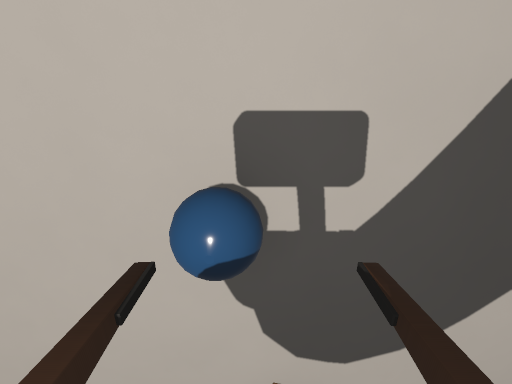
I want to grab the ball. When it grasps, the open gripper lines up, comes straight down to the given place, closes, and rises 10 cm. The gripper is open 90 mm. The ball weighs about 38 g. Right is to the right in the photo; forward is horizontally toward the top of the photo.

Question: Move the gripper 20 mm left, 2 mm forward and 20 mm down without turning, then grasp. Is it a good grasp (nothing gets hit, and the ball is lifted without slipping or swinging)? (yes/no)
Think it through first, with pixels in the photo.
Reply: Open fingertips: (133, 238) and (304, 239)
Their height above the table: 30 mm
Way in: clear.
The fingers overlap it by 19 mm from their tips.
Width at the pads: 47 mm
Once gripped, the pads press on it about 10° from head-on.
Weight: about 38 g
Center of mass: (217, 232), 1 mm horizontally from the middle of where it's gripped
The pads can hold that.
Answer: yes

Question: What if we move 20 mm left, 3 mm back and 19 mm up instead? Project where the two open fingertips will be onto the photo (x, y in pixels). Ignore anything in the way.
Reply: (83, 302) and (322, 302)

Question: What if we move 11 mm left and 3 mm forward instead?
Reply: (130, 260) and (333, 260)

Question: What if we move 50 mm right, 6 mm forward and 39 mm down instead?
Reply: (264, 216) and (416, 216)

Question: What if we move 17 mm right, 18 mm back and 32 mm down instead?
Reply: (209, 257) and (359, 257)

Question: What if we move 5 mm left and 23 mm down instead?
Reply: (163, 239) and (330, 239)
